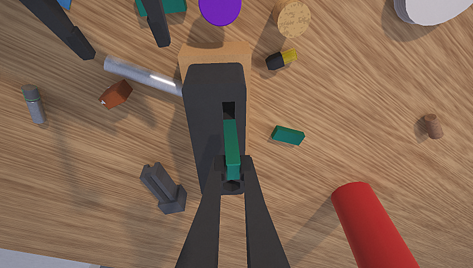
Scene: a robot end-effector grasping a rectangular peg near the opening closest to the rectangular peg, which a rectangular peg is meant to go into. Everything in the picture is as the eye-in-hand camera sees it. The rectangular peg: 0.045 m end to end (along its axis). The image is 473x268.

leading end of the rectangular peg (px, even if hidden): (229, 127)
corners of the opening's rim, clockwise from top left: (221, 102), (234, 101), (235, 120), (223, 120)
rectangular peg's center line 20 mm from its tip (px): (230, 145)
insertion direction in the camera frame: [-0.03, -0.65, 0.76]
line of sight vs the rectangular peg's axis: 45.2°
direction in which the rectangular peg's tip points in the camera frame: [-0.08, -0.73, 0.68]
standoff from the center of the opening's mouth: 21.3 mm
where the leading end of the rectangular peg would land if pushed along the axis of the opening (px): (228, 112)
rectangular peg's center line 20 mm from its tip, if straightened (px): (229, 143)
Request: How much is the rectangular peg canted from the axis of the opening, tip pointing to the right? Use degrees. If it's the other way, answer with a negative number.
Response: -2.5
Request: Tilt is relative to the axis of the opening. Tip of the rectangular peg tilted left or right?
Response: Left
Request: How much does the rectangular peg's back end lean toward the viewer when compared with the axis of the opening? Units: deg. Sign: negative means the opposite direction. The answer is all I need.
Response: -6.8
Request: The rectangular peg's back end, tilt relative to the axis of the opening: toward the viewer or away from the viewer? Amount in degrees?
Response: away, 6.8°
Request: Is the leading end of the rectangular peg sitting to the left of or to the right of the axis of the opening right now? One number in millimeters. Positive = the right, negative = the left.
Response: 0.0
